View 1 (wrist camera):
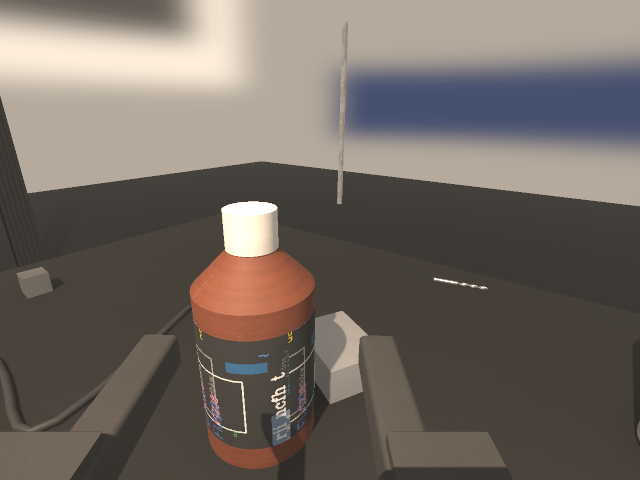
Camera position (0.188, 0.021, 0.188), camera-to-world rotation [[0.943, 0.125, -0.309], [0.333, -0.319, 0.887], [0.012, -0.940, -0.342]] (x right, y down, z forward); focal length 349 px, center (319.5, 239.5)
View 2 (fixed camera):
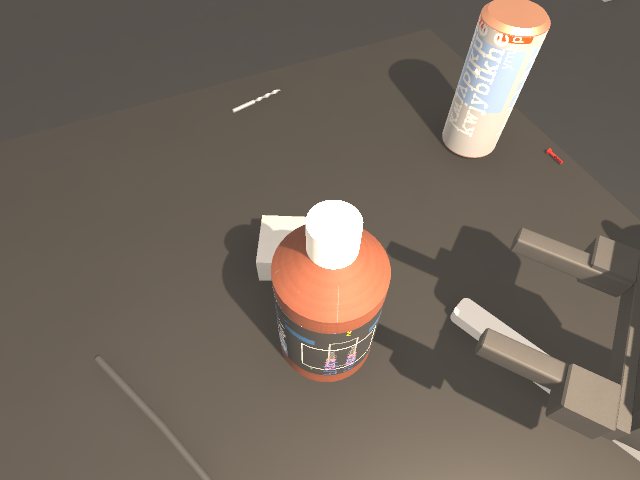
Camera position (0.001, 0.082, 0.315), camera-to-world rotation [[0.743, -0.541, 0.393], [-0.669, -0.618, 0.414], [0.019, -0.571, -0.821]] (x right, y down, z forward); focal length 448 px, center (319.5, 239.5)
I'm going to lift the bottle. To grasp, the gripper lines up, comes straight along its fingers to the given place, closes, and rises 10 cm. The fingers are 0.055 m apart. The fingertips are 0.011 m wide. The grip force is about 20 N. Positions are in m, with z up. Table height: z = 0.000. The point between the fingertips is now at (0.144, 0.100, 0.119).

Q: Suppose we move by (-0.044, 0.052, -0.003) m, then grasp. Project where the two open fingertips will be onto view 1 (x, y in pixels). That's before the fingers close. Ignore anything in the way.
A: (179, 269) and (293, 269)

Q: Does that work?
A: No

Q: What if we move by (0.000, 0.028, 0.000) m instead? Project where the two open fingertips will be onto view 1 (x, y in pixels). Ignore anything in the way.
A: (230, 305) and (375, 306)

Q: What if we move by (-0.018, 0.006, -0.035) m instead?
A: (163, 406) and (310, 407)

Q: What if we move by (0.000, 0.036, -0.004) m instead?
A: (243, 304) and (378, 305)

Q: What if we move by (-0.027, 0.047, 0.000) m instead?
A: (202, 273) and (324, 274)
